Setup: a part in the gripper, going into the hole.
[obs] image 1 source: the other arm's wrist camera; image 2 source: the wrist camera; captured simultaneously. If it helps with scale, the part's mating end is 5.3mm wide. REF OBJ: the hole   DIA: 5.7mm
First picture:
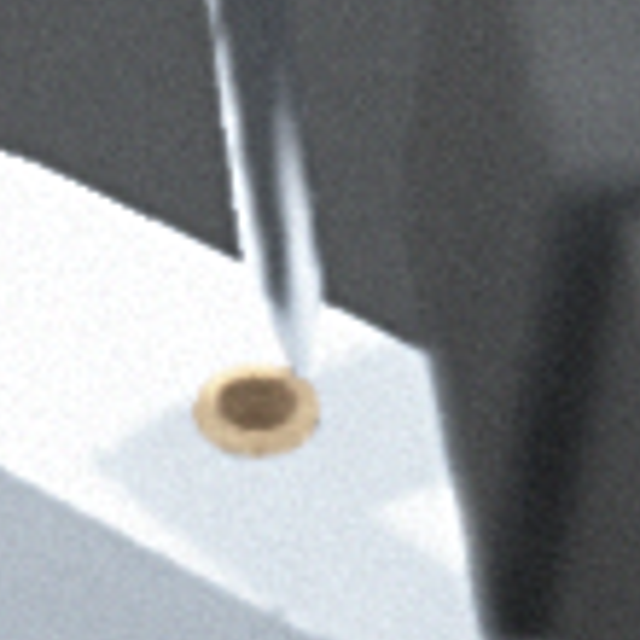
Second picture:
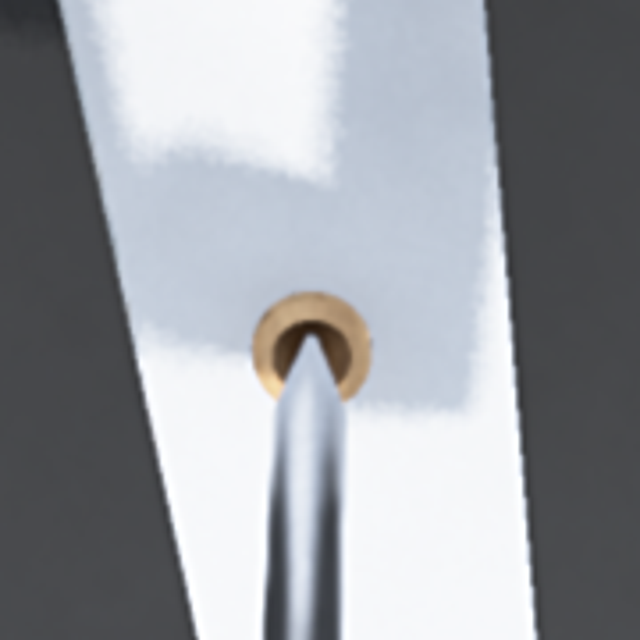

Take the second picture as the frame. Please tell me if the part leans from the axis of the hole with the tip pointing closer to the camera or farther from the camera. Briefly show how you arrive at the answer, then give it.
Tip at [311, 340]
20 mm back along its center line: [305, 556]
If it were straight, that would be at [309, 504]
The difference has a component of 56.2 px farther from the camera
At about 13.87 px/mm, that's 56.2 / 13.87 = 4.1 mm
Its rear end leans asin(4.1 / 20) = 12° that way, so its tip points closer to the camera
Answer: Closer
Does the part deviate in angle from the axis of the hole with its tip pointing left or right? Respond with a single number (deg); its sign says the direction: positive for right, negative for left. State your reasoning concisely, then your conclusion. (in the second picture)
Tip at [311, 340]
20 mm back along its center line: [305, 556]
If it were straight, that would be at [309, 504]
The difference has a component of 3.9 px left
At about 15.75 px/mm, that's 3.9 / 15.75 = 0.2 mm
Its rear end leans asin(0.2 / 20) = 1° that way, so its tip points right
Answer: 1
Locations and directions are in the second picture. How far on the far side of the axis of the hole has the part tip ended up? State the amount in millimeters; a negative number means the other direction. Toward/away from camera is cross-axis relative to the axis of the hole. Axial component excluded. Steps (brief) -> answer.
The second picture: tip at [311, 340], hole at [311, 357]
The first picture: tip at [301, 376], hole at [256, 402]
Let g be the gap along the axis, d the offset away from the second picture's camera, and s the offset to the right in the second picture
s ≈ 0.0 mm
In the second picture it looks -1.1 mm out along the axis: 0.48 g + 0.88 d = -1.1
In the first picture it looks 1.8 mm out along the axis: 0.74 g + 0.47 d - 0.49 s = 1.8
Solving: g = 4.9 mm, d = -3.9 mm
Answer: -3.9
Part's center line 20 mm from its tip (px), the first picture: [266, 115]
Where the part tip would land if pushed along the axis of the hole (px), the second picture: [311, 303]
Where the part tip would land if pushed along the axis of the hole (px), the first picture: [299, 431]
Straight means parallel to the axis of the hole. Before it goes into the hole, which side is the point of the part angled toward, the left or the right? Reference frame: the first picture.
It's angled toward the right.
